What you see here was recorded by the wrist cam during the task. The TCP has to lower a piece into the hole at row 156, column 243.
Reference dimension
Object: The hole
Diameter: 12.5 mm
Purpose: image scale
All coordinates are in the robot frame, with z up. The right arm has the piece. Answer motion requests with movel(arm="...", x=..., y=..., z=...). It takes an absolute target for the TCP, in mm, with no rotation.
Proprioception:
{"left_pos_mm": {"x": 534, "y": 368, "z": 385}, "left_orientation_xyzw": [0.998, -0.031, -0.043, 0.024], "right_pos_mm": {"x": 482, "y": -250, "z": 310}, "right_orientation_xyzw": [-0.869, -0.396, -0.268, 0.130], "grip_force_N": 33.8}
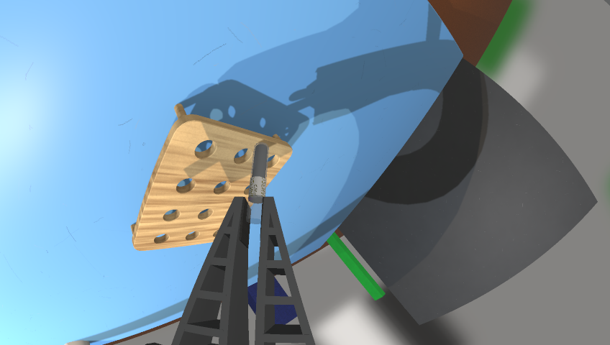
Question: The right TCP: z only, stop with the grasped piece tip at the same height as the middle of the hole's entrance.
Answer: movel(arm="right", x=482, y=-250, z=301)
